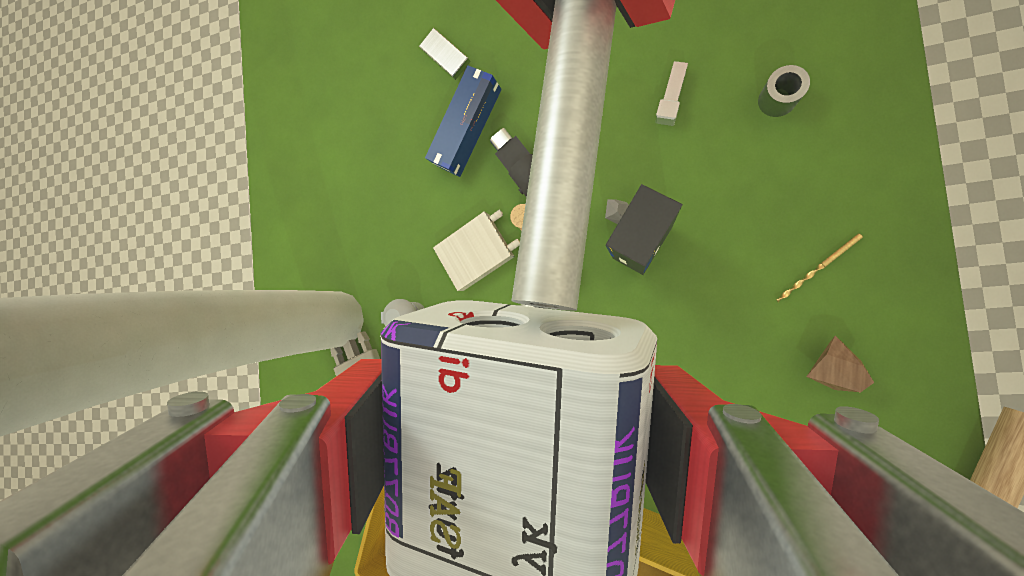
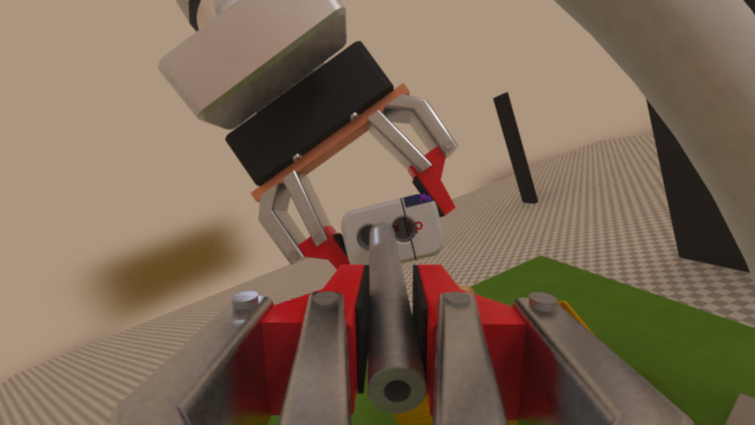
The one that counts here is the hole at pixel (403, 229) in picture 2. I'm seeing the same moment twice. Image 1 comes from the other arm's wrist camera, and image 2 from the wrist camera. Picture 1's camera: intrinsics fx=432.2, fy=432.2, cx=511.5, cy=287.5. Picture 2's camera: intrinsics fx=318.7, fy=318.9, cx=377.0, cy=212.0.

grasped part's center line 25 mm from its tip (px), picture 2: [384, 258]
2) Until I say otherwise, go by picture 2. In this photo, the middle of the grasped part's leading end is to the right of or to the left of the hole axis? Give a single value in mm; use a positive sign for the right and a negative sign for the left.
-9.5
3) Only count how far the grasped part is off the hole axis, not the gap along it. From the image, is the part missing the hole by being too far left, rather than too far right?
Yes
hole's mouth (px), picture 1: [492, 318]
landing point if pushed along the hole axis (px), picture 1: [543, 325]
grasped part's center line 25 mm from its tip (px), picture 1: [563, 160]
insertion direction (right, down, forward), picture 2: [0.04, 0.00, 1.00]
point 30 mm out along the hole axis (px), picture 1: [495, 140]
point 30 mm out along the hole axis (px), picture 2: [407, 234]
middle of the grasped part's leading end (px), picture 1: [543, 305]
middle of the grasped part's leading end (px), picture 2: [382, 234]
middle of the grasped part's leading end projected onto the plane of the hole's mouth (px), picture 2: [382, 233]
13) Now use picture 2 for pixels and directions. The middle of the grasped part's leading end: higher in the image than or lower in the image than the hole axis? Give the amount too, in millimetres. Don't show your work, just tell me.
1.7 mm lower
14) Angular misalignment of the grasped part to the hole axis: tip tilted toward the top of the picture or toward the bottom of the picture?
up
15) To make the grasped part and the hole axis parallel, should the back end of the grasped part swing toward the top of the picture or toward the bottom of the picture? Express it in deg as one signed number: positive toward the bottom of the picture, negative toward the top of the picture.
-16
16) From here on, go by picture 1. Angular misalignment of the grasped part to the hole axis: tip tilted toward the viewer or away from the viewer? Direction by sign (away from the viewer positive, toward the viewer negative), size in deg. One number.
-15
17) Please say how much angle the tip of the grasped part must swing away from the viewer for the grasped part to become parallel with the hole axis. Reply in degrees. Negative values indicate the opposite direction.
15
